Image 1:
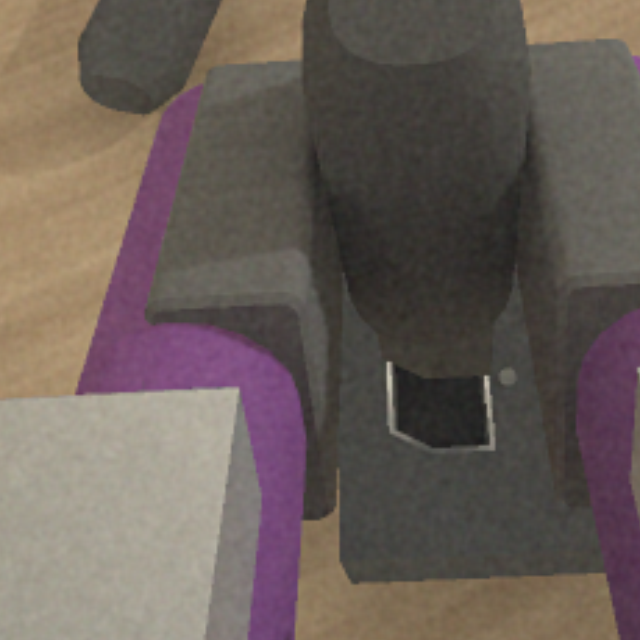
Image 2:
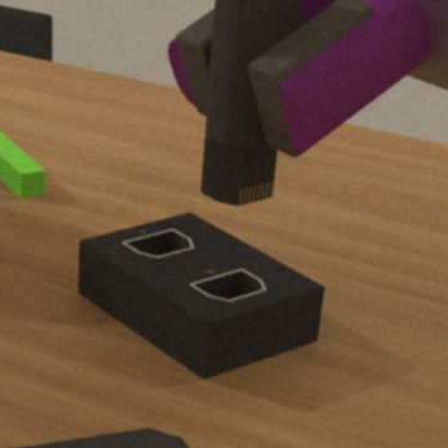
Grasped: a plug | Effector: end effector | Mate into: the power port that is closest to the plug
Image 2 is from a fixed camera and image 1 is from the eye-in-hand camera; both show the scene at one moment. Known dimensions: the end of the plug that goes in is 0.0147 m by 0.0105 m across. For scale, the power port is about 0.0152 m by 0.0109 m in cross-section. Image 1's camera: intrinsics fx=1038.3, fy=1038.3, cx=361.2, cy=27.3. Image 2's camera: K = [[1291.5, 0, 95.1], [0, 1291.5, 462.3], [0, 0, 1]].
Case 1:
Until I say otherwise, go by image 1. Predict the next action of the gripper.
It's lined up and straight, so push it straight in.
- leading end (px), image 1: (431, 306)
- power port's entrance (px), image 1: (437, 381)
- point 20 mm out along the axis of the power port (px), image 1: (433, 318)
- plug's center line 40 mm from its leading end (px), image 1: (416, 89)
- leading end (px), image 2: (240, 194)
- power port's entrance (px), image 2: (231, 286)
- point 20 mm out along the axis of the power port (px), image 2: (239, 206)
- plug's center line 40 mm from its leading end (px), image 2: (256, 14)
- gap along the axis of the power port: 23.1 mm
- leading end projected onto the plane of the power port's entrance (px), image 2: (231, 286)
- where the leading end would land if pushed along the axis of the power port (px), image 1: (436, 380)
